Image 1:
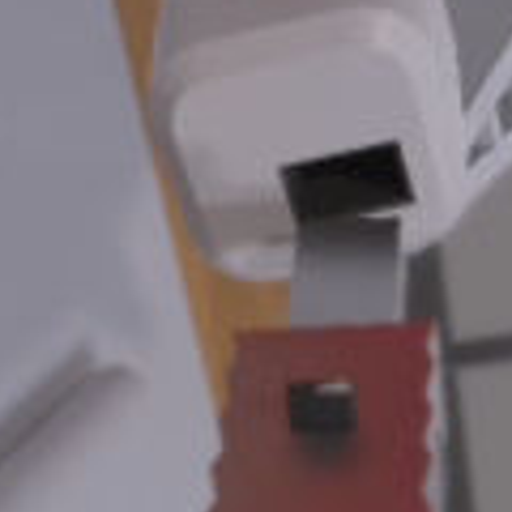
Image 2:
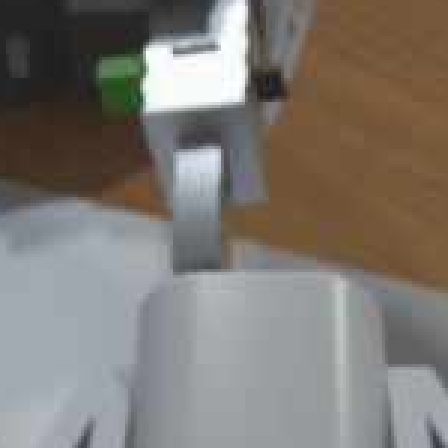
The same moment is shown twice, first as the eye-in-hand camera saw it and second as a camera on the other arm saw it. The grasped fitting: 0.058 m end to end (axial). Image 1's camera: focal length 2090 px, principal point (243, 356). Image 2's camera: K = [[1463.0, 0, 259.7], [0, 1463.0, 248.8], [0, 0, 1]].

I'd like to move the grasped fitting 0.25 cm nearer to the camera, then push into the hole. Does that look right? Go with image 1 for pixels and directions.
Not yet. Tilt the grasped fitting's back end 3 deg to the right, pivoting on its tip. Twist it 9 deg anticlockwise, as seen from its back end. Then make that move, and guide it straight in.

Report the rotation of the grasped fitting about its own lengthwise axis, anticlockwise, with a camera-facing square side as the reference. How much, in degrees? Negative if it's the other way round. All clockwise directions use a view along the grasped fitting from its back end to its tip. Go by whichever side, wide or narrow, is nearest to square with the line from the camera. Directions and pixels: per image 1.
10
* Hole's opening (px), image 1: (347, 185)
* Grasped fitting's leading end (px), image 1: (352, 241)
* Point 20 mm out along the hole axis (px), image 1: (349, 377)
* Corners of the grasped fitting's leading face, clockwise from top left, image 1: (298, 220), (400, 214), (405, 261), (304, 266)
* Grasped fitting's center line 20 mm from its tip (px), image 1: (335, 445)
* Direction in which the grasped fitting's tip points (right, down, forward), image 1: [0.09, -0.62, 0.78]
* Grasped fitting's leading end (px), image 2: (201, 291)
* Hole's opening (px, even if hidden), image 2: (232, 316)
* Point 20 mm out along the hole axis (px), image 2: (235, 126)
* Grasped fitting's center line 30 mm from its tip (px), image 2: (209, 40)
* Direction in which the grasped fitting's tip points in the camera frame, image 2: [0.00, 0.76, -0.65]
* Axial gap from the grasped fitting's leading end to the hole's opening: 0.27 cm
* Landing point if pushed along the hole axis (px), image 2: (200, 318)
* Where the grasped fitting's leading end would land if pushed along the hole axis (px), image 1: (351, 217)
